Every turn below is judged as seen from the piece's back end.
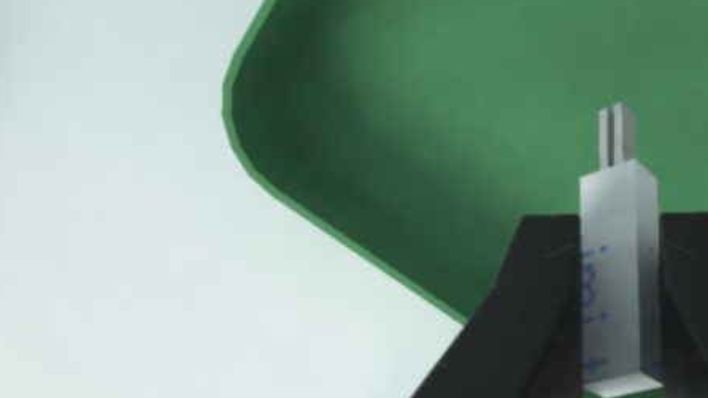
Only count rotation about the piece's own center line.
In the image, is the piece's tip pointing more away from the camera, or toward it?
Away

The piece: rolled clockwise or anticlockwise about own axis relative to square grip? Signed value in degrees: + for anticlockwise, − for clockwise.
+31
